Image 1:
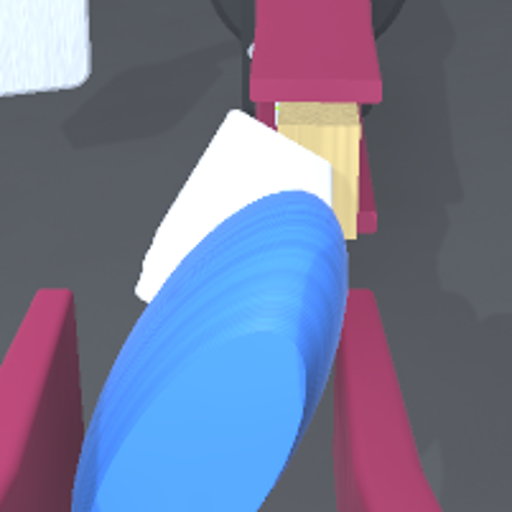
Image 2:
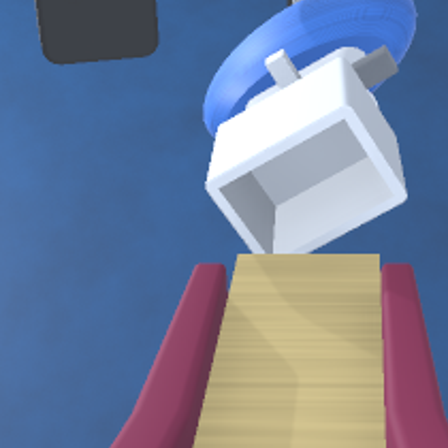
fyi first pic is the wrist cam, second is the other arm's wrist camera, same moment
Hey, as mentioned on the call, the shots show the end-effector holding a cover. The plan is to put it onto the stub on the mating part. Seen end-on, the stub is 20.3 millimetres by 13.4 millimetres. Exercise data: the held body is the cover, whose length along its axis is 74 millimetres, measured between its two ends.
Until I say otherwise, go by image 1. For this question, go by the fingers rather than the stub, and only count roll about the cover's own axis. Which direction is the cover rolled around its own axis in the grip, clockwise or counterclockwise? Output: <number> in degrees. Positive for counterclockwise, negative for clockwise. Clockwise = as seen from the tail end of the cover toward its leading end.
-30.8
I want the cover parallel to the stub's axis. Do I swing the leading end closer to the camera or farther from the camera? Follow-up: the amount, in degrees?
closer, 2.6 degrees
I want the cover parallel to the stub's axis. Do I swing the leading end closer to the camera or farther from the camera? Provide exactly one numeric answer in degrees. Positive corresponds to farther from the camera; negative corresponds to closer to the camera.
-2.6
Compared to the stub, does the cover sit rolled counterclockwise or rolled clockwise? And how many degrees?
clockwise, 30.2 degrees
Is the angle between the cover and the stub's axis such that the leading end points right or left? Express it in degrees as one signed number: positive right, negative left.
1.4
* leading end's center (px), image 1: [243, 201]
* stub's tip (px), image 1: [317, 183]
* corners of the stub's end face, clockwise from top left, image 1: [277, 124], [360, 126], [356, 239], [276, 238]
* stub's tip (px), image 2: [309, 293]
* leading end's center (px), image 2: [306, 192]
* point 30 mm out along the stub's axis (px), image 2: [318, 201]
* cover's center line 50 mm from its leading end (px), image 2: [308, 74]
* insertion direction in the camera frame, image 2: [0.00, 0.40, -0.92]
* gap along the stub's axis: 9 mm
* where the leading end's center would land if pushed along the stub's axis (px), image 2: [303, 221]
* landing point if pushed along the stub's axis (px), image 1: [245, 178]
